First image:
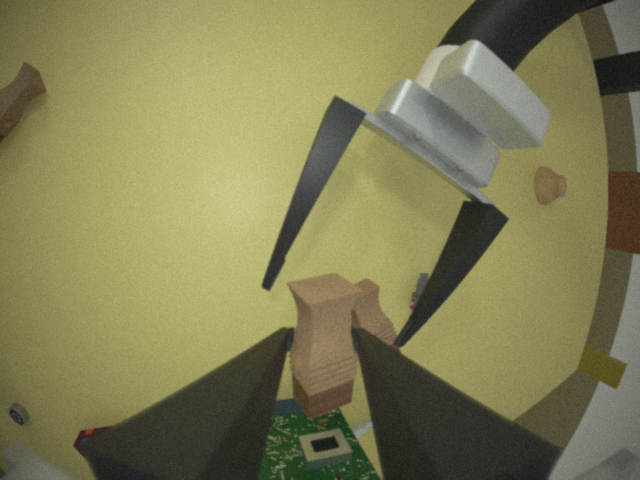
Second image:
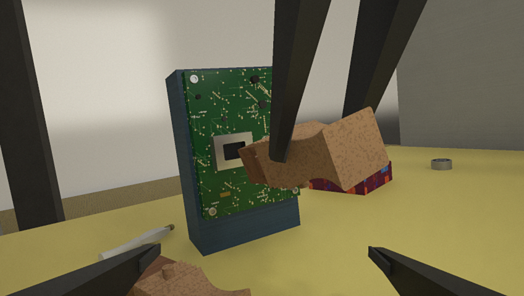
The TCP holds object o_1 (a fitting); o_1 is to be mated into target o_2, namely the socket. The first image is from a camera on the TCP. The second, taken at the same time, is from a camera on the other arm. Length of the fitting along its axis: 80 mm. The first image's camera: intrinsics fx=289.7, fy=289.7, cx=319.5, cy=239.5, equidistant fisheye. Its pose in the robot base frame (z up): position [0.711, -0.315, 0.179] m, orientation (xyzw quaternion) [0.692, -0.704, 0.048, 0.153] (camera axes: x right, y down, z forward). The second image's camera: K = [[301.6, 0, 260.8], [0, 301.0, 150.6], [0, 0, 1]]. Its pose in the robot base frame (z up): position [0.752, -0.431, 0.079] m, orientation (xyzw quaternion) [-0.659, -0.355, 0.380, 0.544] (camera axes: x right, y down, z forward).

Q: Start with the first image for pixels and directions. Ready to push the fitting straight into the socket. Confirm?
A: No. Swing the fitting's tail end 7° to the far side, pivoting on its tip. Twist it 12° clockwise, as seen from its tail end. Shift the fitting 2.0 mm right and 2.7 mm to the near side. Then slide it straight in.
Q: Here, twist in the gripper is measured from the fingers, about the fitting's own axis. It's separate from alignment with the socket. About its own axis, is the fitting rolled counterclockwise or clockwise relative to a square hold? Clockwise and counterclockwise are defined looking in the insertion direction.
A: Counterclockwise
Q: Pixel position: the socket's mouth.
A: (324, 444)
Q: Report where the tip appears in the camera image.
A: (322, 408)
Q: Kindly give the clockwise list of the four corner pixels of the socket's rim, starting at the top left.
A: (309, 440), (334, 435), (340, 447), (314, 453)
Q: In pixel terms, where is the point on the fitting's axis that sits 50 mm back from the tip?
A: (322, 341)
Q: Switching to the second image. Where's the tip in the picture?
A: (256, 158)
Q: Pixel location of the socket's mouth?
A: (235, 150)
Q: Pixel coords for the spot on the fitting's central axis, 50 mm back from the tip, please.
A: (308, 152)
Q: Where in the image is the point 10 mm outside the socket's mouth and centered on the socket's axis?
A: (240, 151)
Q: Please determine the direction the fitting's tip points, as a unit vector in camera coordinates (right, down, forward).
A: [-0.47, 0.07, 0.88]
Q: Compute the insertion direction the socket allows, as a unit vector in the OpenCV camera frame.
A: [-0.46, -0.05, 0.89]
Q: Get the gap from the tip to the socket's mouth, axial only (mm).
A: 30.2 mm
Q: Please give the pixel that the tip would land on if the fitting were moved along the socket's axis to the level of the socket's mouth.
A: (237, 155)
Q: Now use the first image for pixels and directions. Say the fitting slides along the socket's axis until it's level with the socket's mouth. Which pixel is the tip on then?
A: (321, 441)
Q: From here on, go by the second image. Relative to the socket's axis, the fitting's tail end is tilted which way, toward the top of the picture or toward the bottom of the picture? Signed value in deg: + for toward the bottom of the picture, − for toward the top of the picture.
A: -7
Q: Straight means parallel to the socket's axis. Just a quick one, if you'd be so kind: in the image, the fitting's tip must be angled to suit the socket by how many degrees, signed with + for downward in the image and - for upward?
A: -7°
